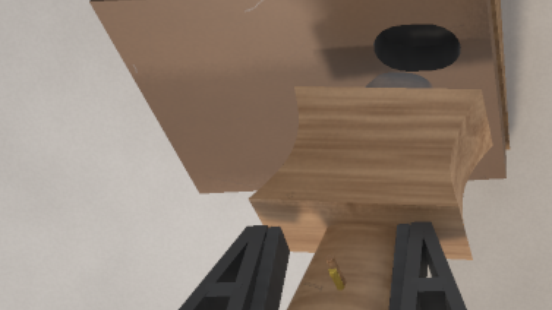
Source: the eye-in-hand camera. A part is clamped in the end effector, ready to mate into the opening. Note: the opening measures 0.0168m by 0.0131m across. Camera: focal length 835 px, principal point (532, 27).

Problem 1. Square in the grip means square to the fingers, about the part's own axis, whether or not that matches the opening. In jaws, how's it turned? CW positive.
-6°
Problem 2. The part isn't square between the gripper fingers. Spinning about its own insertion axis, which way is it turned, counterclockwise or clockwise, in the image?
counterclockwise
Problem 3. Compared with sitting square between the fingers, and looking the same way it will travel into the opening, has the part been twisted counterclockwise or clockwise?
counterclockwise
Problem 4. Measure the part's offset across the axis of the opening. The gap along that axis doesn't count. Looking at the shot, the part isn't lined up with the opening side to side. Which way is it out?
Left
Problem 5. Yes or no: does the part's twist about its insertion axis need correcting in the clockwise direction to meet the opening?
Yes
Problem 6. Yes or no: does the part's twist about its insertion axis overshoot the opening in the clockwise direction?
No
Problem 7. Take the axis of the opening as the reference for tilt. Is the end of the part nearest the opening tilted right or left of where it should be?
right
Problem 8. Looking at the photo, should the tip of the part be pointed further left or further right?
It should be pointed further left.
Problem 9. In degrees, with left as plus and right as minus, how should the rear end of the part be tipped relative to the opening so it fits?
-8°
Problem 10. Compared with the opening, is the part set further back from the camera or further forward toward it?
Further back
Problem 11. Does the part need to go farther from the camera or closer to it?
Closer to the camera, by 4.5 mm.
